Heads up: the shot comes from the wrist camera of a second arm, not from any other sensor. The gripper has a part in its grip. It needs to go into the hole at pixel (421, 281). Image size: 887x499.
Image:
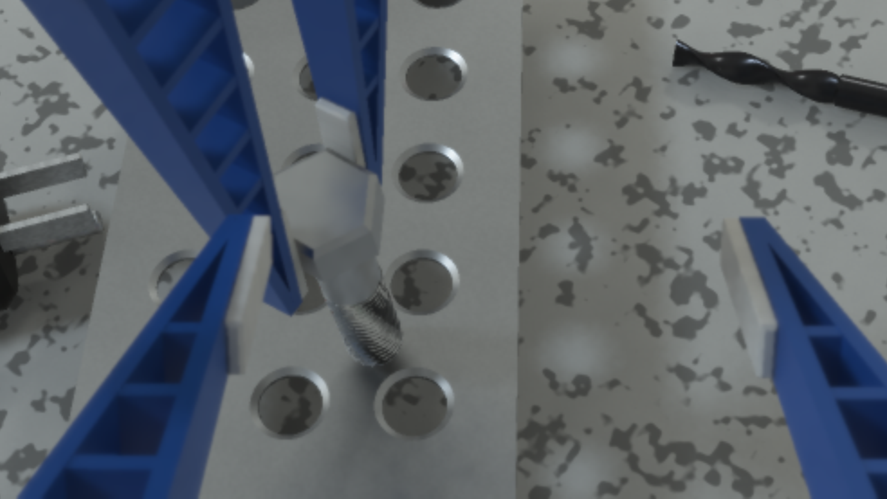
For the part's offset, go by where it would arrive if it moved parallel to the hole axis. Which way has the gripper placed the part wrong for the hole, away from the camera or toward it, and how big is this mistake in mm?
Toward the camera, 12.3 mm.
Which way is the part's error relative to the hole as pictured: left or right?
Left
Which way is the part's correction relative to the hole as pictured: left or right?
Right
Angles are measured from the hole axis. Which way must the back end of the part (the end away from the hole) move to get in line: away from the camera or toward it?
Away from the camera
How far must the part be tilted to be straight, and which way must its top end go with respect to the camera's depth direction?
6 degrees, top end away from the camera
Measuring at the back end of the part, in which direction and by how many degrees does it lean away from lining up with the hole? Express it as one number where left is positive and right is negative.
+4°
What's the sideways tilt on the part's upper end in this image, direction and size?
Left, 4°
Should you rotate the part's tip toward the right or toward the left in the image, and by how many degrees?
Toward the left, 4°
